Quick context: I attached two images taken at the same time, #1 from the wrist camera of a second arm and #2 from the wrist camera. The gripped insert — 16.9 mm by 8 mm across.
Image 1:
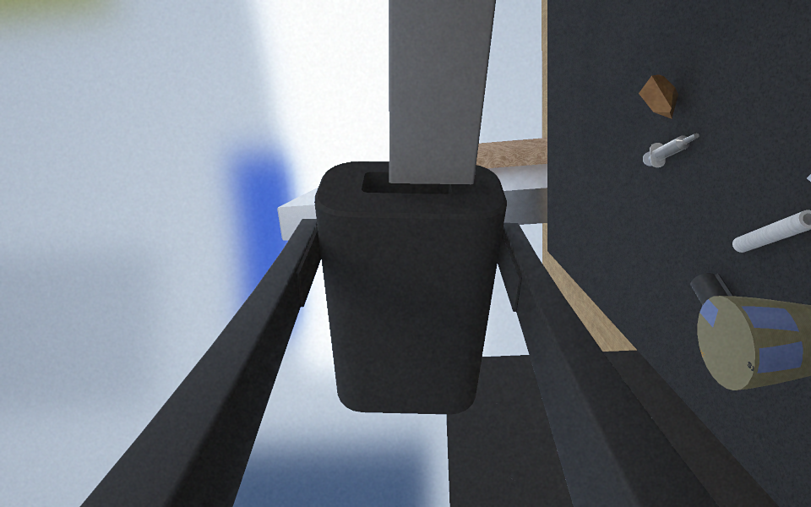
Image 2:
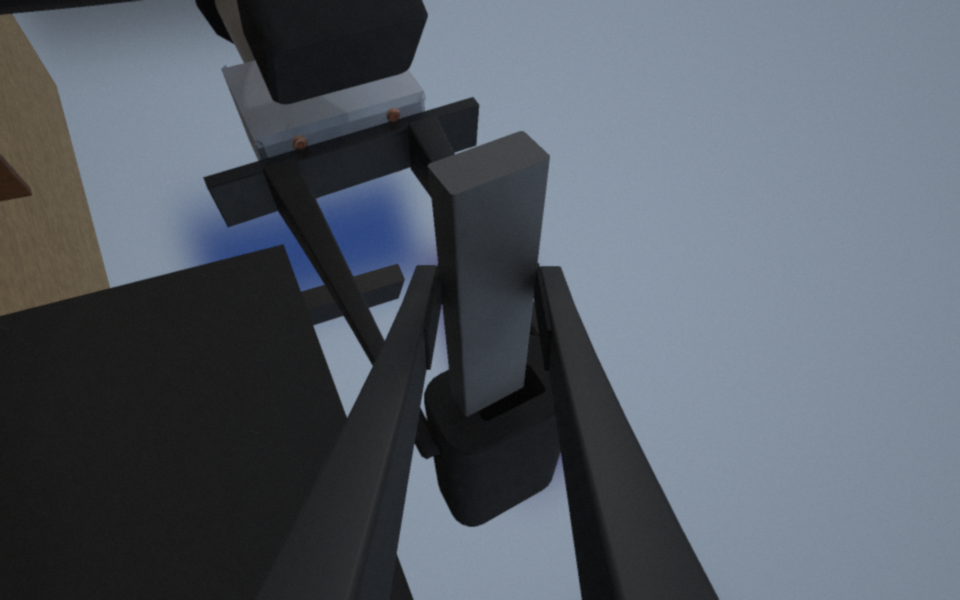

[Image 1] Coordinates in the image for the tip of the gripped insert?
[430, 174]
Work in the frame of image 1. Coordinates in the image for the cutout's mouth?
[406, 182]
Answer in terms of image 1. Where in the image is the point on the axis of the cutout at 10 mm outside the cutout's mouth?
[407, 136]
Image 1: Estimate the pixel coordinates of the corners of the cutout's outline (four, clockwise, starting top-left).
[365, 171], [449, 173], [452, 194], [360, 192]
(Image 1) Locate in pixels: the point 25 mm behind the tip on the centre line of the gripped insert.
[438, 42]
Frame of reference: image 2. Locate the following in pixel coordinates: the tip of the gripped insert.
[487, 389]
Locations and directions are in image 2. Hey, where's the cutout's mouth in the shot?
[507, 391]
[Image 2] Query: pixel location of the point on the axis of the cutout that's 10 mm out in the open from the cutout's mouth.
[508, 371]
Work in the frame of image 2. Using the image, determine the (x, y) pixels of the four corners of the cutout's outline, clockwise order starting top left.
[466, 392], [528, 362], [547, 390], [484, 423]
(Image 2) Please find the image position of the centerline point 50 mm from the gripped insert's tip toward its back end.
[488, 252]
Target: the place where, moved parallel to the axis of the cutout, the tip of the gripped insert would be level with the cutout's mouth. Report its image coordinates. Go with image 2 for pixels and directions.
[487, 394]
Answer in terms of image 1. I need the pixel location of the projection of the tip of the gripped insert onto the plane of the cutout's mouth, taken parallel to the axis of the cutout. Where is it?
[430, 186]
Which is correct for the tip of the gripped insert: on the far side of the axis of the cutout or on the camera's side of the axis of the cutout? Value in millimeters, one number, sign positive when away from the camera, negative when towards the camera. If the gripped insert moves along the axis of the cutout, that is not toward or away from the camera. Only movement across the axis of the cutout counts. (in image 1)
-2
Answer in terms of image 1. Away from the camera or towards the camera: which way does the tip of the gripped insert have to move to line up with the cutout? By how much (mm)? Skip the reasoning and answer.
Away, 2 mm
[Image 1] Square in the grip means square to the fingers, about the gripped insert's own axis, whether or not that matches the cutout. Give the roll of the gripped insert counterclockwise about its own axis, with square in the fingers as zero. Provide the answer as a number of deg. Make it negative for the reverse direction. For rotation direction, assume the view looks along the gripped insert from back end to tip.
31
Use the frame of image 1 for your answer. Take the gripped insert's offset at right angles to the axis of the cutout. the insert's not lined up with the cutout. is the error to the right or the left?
to the right
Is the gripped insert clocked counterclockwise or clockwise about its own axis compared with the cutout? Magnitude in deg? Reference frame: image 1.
Counterclockwise, 2 degrees
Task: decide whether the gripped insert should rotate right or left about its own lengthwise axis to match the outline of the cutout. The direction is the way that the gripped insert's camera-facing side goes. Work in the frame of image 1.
Left
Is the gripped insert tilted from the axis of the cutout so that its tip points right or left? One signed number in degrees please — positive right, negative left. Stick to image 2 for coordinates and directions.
1
